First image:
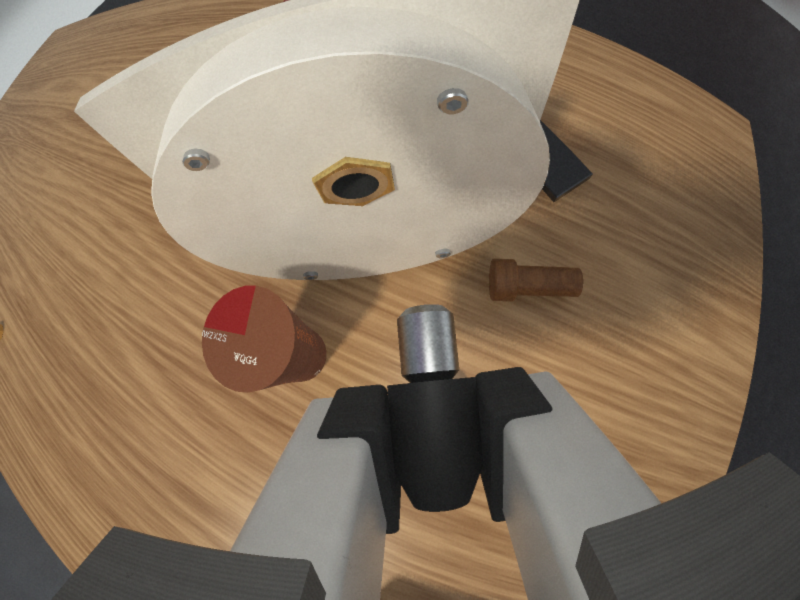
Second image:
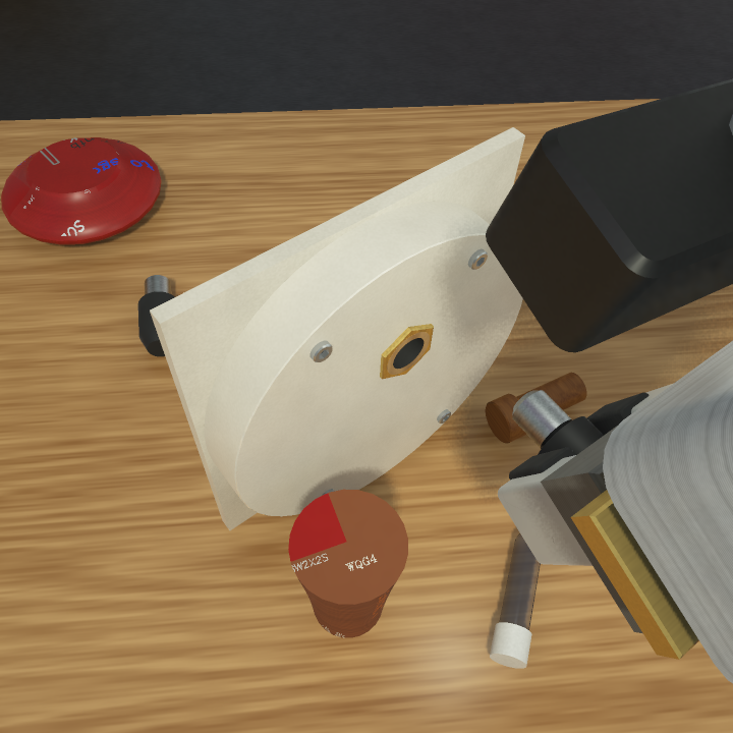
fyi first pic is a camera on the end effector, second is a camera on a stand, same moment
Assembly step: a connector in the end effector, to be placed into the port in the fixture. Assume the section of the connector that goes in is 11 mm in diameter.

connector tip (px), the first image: (424, 309)
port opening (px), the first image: (355, 186)
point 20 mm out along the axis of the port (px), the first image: (363, 263)
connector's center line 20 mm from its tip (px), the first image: (434, 413)
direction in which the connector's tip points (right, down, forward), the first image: [-0.08, -0.97, 0.24]
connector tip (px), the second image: (524, 401)
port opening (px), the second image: (408, 353)
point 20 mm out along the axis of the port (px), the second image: (455, 399)
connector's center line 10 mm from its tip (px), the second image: (550, 428)
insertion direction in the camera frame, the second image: [-0.62, -0.65, 0.45]
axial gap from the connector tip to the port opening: 33.6 mm
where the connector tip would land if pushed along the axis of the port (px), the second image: (440, 322)
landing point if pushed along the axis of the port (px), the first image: (399, 165)
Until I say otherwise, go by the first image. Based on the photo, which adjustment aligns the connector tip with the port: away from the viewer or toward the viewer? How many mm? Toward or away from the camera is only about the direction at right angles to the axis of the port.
6.3 mm away
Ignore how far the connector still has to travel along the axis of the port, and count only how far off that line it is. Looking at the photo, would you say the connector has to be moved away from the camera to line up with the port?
Yes
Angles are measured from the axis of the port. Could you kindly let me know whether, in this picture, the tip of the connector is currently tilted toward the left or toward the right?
The tip is tilted toward the right.
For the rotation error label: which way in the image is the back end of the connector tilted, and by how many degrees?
Left, 3°
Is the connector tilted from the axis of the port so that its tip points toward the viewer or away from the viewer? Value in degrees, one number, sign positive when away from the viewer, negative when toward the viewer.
0
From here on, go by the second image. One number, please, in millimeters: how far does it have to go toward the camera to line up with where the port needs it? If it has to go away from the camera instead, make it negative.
+1.0 mm
